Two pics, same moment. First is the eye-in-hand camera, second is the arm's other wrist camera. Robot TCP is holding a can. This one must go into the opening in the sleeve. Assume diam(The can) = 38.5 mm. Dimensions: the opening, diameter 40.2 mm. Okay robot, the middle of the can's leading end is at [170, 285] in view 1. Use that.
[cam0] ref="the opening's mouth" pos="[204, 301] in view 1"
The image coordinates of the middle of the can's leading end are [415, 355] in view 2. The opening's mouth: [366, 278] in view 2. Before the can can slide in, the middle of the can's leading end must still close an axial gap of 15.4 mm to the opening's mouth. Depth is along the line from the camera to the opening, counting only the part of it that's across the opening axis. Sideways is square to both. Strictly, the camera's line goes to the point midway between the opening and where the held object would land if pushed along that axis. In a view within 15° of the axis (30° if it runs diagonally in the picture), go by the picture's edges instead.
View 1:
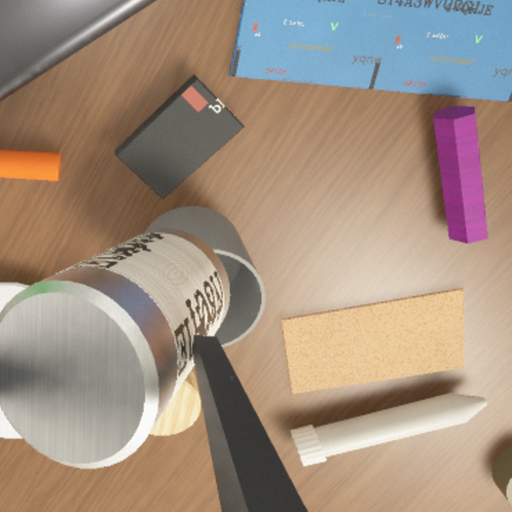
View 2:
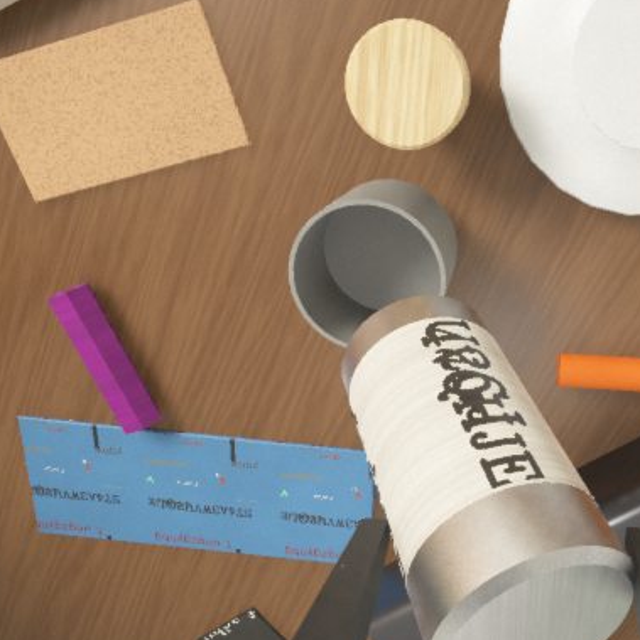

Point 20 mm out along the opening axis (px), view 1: [215, 336]
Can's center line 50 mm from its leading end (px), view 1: [115, 332]
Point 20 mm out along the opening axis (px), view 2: [349, 301]
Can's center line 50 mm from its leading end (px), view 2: [482, 501]
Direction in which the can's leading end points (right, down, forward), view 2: [-0.33, -0.57, 0.75]
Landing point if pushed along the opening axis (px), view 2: [423, 334]
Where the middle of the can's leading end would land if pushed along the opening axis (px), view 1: [166, 262]
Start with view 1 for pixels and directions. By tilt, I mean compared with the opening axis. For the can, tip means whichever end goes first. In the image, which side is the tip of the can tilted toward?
Right
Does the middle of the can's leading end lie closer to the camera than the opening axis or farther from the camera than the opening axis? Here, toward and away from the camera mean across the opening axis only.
Closer
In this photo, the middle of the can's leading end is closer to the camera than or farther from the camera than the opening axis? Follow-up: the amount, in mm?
Closer, 19.2 mm
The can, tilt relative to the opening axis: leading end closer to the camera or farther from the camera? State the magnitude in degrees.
Farther, 22 degrees
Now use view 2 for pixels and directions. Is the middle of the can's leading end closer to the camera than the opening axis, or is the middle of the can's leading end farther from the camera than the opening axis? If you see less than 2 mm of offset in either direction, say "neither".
Farther
